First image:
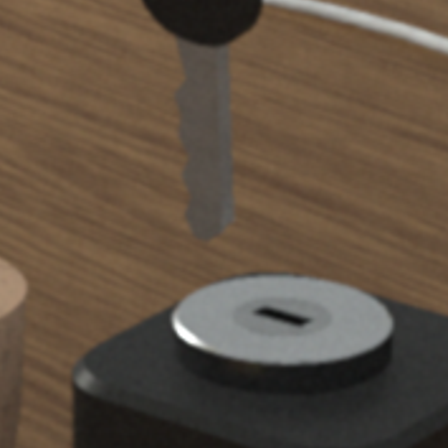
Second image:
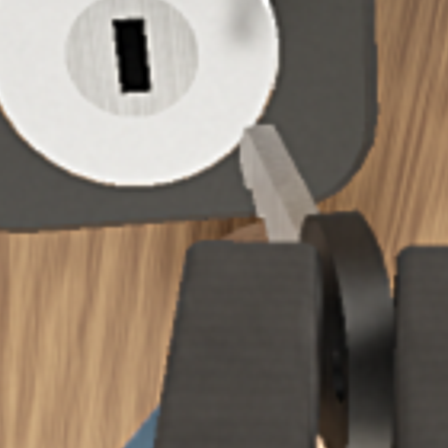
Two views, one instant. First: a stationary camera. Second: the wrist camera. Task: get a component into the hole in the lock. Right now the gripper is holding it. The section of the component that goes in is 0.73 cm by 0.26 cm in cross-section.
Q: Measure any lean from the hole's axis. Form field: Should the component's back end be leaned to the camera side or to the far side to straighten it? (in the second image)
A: The back end should be leaned 3° to the far side.
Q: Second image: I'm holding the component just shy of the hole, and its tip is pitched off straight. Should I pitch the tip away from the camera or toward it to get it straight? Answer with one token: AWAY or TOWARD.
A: TOWARD
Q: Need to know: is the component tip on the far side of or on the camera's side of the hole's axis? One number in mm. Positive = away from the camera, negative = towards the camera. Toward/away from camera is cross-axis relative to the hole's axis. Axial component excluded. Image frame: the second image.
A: +4.1
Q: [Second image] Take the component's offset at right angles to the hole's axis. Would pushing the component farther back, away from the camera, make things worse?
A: Yes
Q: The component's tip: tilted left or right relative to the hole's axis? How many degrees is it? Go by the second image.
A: 8° left
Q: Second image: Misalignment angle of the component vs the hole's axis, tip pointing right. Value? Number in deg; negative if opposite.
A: -8
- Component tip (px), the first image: (206, 235)
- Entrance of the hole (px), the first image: (282, 316)
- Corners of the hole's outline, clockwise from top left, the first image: (251, 313), (264, 306), (313, 320), (300, 327)
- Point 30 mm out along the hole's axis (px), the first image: (284, 108)
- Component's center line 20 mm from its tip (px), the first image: (202, 103)
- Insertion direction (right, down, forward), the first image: [0.05, 0.95, 0.31]
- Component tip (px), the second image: (253, 150)
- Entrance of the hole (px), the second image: (132, 55)
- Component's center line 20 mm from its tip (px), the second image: (295, 236)
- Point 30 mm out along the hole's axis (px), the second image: (128, 190)
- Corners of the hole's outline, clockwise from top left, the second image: (111, 19), (144, 16), (152, 91), (120, 93)
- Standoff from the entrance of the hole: 14.3 mm
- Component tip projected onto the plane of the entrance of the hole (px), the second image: (247, 90)
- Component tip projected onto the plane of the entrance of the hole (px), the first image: (206, 334)
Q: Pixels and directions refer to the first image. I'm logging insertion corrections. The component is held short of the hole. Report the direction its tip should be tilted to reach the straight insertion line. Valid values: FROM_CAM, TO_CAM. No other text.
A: TO_CAM
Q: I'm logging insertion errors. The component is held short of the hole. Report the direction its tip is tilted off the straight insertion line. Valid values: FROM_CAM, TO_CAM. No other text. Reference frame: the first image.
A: FROM_CAM
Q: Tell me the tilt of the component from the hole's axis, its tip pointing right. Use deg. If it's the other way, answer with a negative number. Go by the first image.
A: +2
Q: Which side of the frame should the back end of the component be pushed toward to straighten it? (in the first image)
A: Right
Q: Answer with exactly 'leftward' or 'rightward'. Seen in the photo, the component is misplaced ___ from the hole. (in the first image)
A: leftward
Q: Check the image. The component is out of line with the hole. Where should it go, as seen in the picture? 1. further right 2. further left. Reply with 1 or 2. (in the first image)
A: 1
